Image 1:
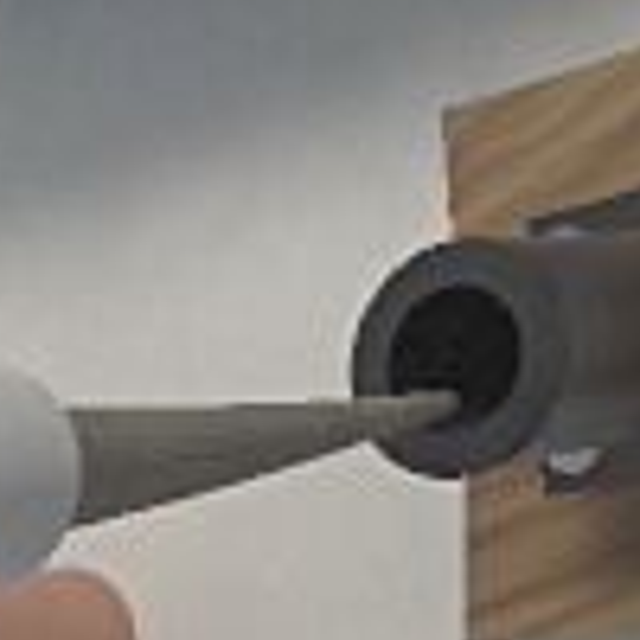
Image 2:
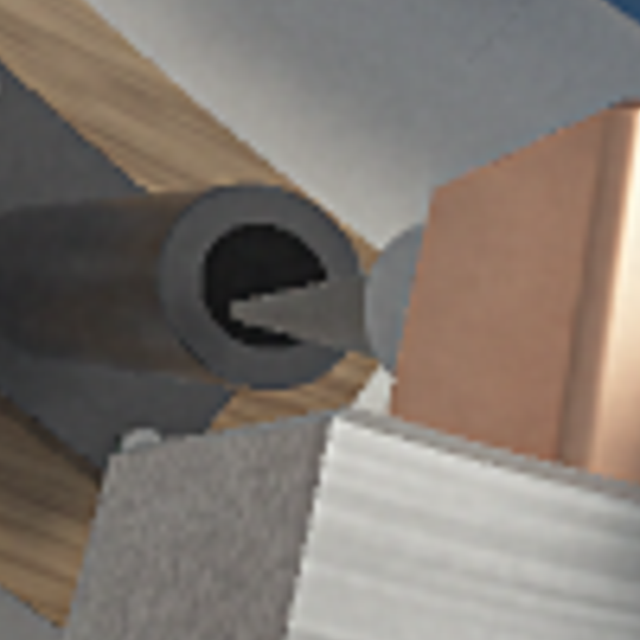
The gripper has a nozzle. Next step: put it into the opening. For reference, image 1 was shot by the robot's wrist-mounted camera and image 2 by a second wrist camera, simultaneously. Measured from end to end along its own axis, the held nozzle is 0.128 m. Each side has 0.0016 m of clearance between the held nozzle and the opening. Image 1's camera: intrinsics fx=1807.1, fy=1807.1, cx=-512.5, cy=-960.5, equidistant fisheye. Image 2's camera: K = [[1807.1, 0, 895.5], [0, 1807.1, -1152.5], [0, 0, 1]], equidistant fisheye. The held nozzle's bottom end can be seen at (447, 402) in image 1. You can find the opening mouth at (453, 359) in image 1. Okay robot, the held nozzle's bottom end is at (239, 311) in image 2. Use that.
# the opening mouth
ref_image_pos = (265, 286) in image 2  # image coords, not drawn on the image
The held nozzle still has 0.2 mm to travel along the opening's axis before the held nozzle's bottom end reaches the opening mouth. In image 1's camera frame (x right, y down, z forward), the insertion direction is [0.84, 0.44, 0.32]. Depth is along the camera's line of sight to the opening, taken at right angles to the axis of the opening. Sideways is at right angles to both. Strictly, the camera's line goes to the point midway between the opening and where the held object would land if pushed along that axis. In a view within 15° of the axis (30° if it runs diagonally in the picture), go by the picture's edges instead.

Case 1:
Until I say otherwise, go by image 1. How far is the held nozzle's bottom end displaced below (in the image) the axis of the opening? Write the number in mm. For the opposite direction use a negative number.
+4
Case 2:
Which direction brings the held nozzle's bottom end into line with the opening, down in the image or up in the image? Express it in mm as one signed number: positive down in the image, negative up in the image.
-4
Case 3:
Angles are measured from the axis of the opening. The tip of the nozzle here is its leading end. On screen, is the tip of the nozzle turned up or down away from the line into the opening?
up
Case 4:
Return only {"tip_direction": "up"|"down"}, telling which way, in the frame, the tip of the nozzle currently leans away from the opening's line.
{"tip_direction": "up"}
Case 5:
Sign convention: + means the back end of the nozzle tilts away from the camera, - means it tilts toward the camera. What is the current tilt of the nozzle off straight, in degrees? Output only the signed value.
+3
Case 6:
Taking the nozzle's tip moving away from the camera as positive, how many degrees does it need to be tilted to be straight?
3°
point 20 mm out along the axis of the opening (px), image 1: (319, 371)
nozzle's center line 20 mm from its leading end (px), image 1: (301, 432)
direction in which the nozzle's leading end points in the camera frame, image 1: [0.87, 0.38, 0.32]
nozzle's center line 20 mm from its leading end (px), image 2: (312, 313)
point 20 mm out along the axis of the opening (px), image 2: (354, 284)
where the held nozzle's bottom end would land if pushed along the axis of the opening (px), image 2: (239, 311)
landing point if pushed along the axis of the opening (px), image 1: (448, 402)
